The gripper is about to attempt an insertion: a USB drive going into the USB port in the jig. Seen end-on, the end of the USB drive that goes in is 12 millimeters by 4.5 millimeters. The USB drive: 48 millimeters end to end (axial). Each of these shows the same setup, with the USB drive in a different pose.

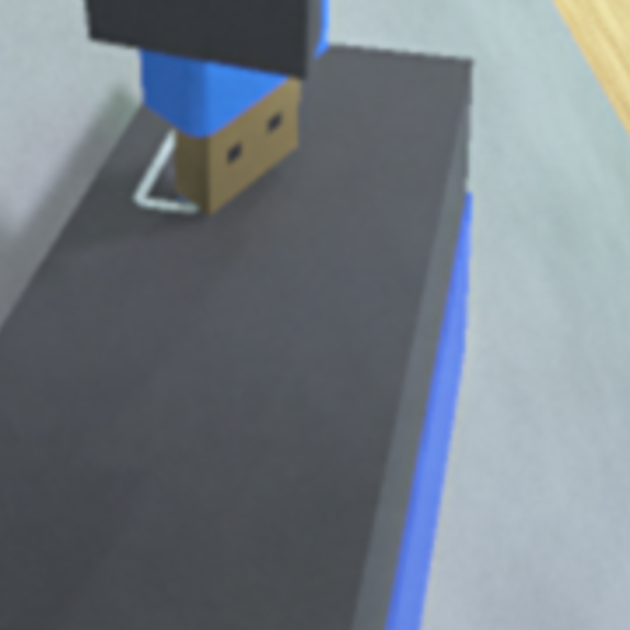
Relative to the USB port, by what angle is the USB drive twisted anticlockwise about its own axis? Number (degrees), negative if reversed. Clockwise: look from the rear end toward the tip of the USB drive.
-29
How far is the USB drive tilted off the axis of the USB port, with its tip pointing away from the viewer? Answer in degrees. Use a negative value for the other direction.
11
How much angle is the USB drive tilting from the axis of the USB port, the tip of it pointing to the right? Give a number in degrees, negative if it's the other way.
-1
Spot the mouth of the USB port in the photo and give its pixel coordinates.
[189, 163]
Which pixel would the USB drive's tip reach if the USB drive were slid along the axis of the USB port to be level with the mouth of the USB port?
[237, 184]
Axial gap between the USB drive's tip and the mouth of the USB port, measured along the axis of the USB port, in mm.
2 mm

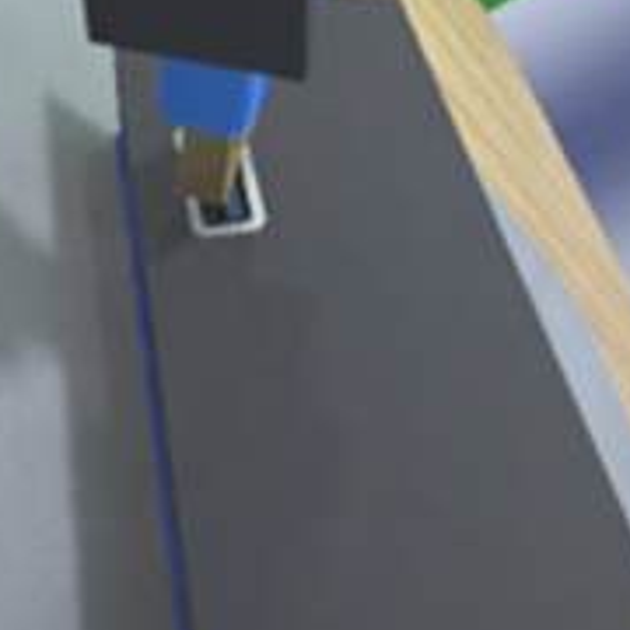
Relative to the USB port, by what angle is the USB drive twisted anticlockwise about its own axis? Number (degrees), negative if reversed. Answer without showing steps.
-25
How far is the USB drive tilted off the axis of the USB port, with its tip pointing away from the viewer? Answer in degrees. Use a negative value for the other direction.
3
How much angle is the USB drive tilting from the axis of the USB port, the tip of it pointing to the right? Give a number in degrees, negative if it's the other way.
-4
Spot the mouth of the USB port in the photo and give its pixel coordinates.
[218, 175]
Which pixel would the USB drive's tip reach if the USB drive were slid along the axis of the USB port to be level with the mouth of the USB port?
[218, 175]
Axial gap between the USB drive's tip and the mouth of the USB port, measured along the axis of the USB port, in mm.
3 mm

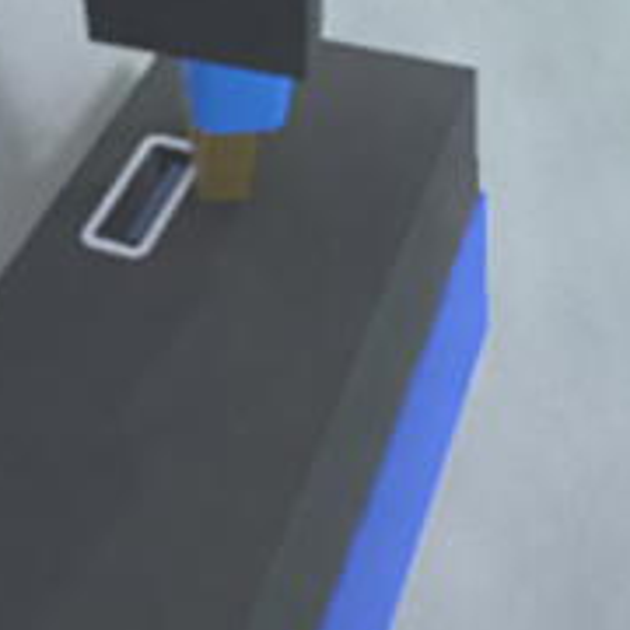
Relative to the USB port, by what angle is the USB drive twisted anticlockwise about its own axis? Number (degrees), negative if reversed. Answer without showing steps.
33
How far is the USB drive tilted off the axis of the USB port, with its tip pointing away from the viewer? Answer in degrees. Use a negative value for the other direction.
7
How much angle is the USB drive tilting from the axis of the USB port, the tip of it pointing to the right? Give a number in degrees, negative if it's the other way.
-11
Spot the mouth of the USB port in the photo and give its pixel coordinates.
[146, 193]
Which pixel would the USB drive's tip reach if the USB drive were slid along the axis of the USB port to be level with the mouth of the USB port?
[215, 159]
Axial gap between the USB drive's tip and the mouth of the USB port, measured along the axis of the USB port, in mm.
1 mm

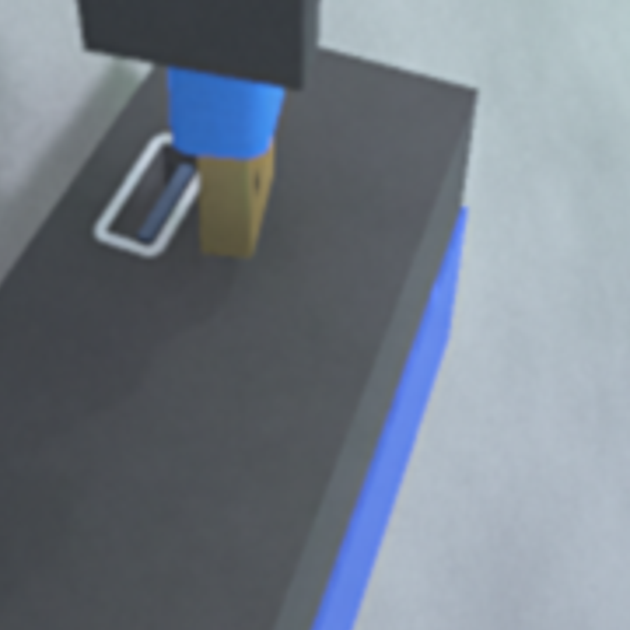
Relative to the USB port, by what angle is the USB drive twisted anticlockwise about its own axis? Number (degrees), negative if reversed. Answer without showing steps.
13
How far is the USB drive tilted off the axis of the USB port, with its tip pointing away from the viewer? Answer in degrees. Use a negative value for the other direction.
-10
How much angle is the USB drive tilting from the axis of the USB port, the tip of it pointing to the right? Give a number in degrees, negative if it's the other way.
1
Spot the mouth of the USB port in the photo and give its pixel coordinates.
[157, 192]
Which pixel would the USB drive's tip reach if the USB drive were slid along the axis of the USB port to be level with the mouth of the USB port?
[238, 233]
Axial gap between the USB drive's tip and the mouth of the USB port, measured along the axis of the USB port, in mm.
3 mm

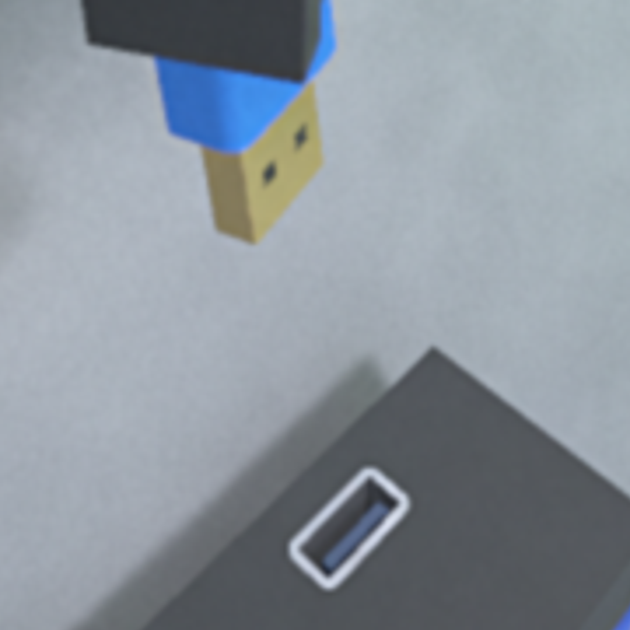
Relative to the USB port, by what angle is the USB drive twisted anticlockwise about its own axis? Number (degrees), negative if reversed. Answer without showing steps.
13
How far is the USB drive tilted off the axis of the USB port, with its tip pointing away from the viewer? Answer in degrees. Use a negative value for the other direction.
-6
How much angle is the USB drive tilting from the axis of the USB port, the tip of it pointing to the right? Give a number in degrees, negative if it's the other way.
8
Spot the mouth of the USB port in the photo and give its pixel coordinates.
[349, 526]
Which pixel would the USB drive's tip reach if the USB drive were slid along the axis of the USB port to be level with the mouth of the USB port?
[265, 507]
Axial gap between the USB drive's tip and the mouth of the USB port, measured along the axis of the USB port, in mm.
51 mm
